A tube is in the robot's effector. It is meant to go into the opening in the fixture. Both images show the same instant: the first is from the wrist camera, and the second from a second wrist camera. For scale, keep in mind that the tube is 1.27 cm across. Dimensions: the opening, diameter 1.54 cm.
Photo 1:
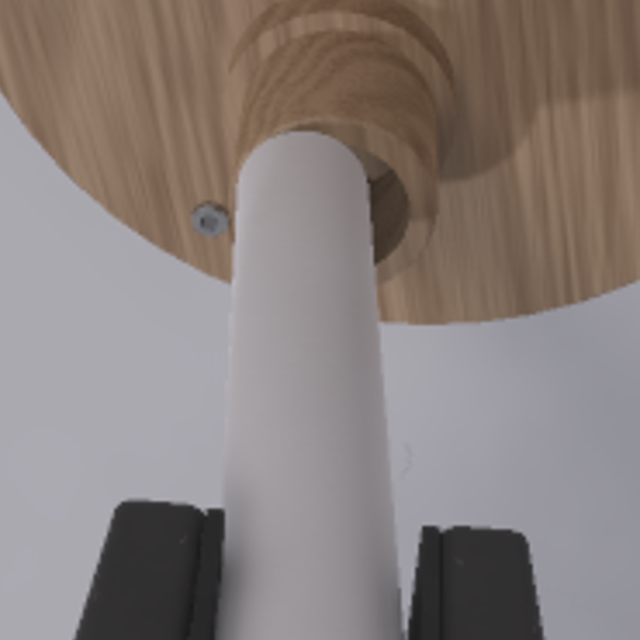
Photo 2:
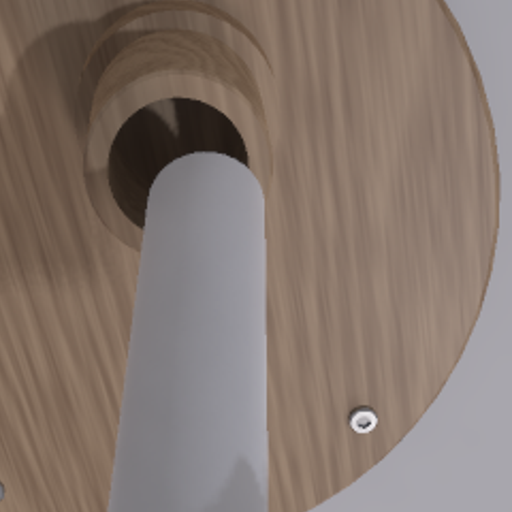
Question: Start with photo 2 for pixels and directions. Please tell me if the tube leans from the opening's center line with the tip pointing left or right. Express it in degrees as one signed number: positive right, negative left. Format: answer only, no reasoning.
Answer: 3.3
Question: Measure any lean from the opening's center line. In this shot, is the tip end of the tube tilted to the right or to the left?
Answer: It's tilted to the right.
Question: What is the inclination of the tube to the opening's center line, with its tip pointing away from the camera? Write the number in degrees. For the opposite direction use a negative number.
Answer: -7.9
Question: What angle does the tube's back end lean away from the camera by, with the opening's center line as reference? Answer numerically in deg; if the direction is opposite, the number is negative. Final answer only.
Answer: 7.9
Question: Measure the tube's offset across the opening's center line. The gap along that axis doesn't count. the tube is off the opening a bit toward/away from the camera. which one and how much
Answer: away, 3 mm
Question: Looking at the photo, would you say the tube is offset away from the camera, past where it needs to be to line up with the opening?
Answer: Yes
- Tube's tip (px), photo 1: [302, 192]
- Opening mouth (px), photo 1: [332, 210]
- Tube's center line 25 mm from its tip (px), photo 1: [304, 316]
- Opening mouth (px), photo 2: [178, 170]
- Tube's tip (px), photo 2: [205, 207]
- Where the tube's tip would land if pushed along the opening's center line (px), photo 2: [205, 200]
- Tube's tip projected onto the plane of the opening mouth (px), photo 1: [304, 179]
